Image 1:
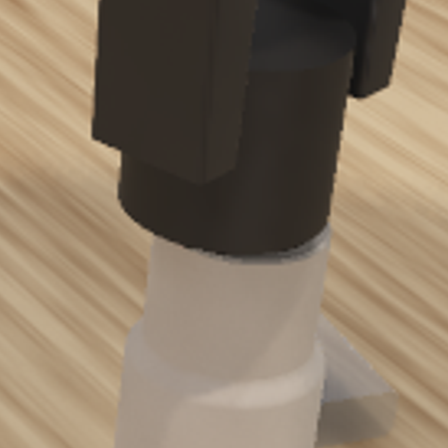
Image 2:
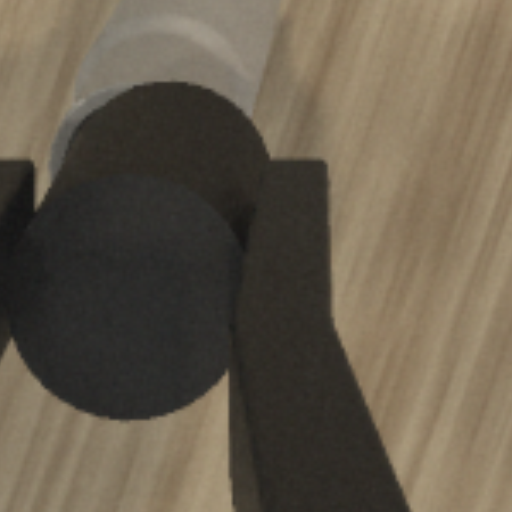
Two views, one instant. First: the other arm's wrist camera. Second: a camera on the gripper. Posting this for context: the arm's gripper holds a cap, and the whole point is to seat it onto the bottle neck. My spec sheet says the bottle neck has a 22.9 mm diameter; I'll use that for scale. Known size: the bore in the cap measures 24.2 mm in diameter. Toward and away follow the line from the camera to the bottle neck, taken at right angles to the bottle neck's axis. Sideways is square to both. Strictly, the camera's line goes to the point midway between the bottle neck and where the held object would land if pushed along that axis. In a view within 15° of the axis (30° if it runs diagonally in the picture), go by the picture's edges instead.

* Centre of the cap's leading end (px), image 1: [223, 203]
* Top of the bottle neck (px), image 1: [244, 218]
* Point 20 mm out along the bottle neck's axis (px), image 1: [263, 76]
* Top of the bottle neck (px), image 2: [133, 168]
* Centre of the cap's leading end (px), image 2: [169, 183]
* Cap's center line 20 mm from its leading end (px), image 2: [137, 273]
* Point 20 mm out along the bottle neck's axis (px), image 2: [97, 253]
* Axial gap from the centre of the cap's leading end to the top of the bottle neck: 4.1 mm
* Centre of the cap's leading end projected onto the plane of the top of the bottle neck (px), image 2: [175, 168]
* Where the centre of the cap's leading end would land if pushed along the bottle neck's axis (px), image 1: [219, 232]

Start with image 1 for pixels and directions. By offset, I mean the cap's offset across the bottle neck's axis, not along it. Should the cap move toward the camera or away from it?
away

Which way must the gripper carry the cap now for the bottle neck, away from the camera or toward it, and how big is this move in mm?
Away from the camera, 4.7 mm.

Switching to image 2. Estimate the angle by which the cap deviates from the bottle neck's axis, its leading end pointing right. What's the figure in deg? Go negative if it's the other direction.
0
